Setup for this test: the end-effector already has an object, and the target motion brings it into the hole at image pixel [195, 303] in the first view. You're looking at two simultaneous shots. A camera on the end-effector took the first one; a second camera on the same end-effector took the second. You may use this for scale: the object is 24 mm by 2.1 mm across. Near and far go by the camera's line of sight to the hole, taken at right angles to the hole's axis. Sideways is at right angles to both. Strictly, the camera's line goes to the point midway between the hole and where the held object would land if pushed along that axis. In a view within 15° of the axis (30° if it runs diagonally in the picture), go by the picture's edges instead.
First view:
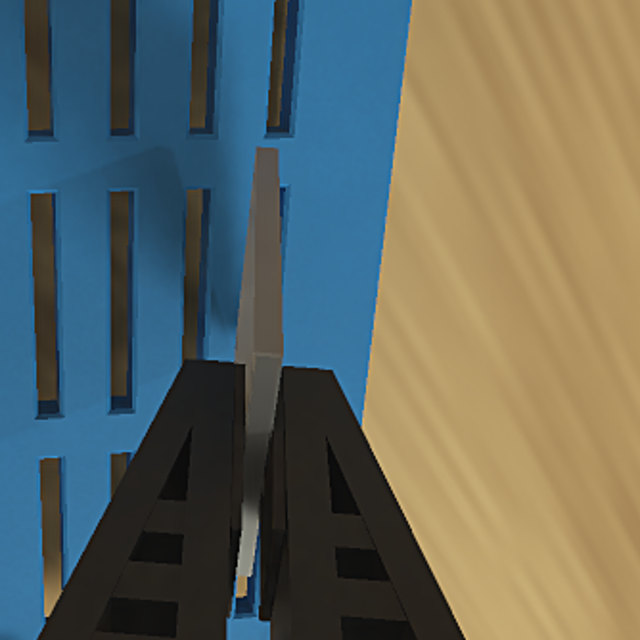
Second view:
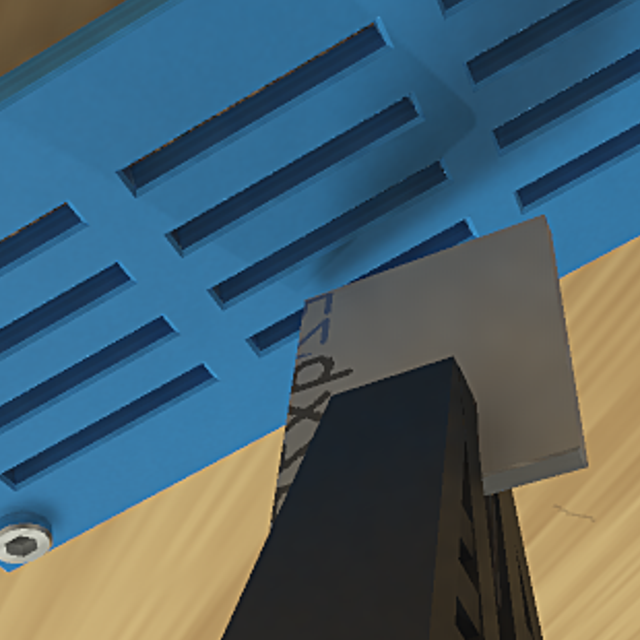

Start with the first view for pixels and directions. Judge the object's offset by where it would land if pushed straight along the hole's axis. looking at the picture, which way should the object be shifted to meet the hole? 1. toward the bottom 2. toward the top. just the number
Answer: 1
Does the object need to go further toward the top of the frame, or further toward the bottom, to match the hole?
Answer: Further toward the bottom
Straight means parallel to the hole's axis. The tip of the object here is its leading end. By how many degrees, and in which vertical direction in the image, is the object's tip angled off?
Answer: 15° up
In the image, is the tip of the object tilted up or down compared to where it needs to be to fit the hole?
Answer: up
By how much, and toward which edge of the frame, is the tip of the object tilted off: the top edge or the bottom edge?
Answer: 15° toward the top edge
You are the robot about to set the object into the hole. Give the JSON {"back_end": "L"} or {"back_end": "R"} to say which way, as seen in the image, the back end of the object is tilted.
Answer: {"back_end": "L"}
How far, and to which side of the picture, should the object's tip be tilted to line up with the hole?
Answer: 15° to the left
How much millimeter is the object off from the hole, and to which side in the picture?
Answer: 5 mm to the right
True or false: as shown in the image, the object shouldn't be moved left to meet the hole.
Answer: False
